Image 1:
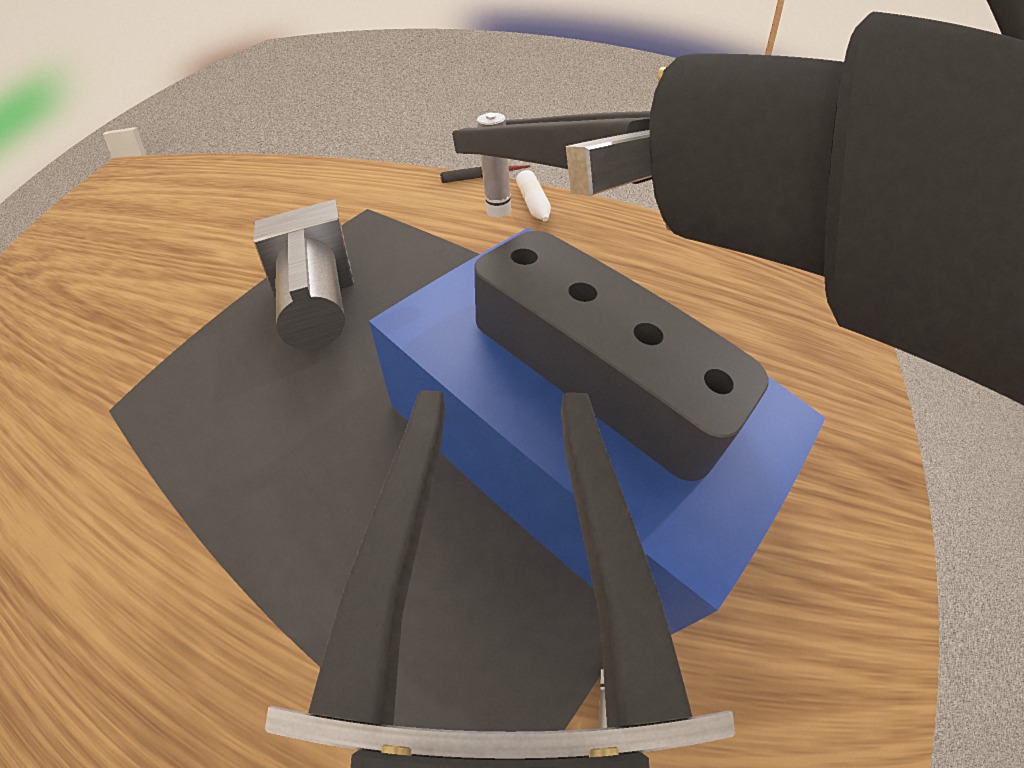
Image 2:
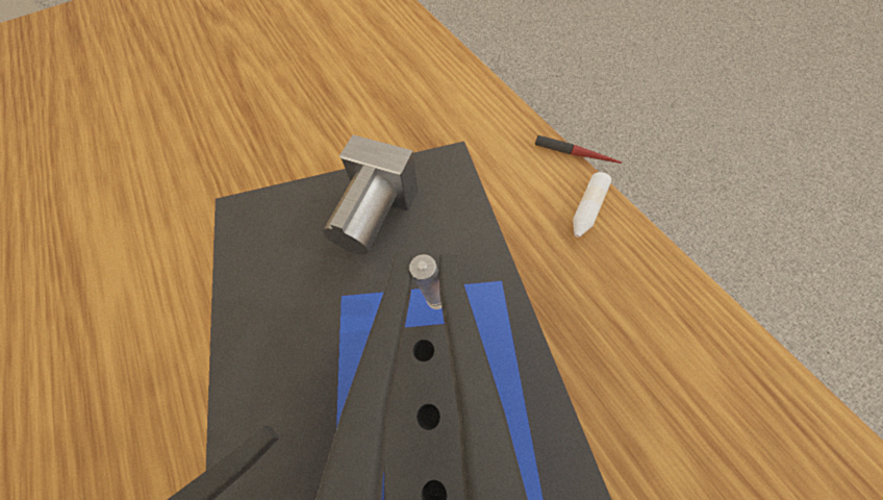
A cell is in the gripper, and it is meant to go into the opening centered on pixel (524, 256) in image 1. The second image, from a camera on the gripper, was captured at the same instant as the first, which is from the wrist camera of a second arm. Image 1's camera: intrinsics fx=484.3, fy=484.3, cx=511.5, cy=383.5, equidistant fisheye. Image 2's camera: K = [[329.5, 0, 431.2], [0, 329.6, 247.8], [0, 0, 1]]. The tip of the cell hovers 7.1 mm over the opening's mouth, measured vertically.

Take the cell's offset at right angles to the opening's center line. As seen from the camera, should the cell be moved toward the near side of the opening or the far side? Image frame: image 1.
near

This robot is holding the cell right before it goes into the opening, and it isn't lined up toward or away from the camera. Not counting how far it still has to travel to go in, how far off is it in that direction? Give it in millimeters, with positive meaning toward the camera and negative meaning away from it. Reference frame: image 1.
-23 mm

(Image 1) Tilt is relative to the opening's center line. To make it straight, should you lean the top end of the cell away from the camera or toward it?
away

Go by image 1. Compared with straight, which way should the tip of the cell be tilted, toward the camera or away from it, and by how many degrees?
Toward the camera, 4°

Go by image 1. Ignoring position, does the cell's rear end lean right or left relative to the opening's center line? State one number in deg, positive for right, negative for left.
-5

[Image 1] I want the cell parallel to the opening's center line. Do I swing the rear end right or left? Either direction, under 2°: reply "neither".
Right

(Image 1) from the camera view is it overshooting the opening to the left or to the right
to the left

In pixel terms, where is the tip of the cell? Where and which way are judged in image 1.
(499, 211)

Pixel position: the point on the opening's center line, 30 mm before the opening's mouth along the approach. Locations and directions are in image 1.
(528, 191)

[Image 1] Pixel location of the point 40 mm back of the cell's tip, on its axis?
(491, 127)

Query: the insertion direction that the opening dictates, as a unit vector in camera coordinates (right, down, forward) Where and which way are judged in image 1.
[-0.03, 0.62, 0.79]

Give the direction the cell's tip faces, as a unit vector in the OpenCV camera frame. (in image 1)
[0.05, 0.56, 0.83]

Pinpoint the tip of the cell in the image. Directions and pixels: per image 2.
(437, 299)

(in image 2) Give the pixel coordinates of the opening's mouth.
(423, 350)

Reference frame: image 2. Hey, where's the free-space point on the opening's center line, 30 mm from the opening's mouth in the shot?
(419, 339)

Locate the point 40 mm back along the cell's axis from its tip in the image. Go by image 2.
(424, 270)

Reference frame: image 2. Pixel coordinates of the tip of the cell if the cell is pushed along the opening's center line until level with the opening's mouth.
(437, 303)

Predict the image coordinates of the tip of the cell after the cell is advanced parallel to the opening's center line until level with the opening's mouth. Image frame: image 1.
(498, 224)

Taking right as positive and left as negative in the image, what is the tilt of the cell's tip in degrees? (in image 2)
6°
